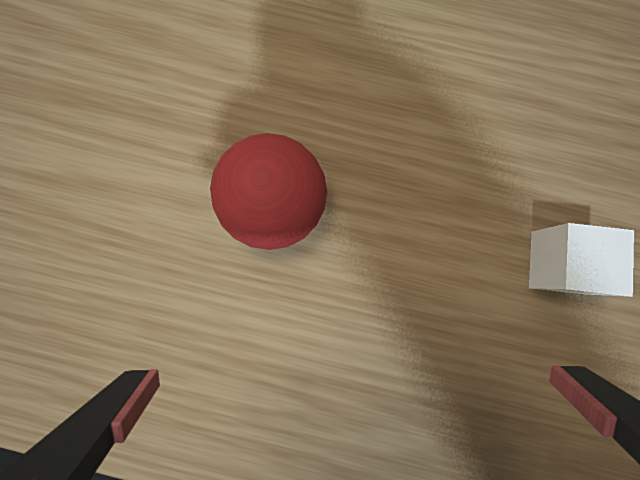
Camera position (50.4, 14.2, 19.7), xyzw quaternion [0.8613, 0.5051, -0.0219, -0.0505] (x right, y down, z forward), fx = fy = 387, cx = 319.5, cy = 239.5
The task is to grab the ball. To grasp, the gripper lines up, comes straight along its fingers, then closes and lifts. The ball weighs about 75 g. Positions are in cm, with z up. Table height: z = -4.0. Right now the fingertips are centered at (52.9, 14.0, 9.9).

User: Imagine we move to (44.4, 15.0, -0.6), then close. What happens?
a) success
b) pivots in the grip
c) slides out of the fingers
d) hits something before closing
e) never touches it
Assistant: a

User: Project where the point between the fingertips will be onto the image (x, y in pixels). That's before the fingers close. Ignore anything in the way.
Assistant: (272, 177)

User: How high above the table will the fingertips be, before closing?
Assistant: 3.4 cm
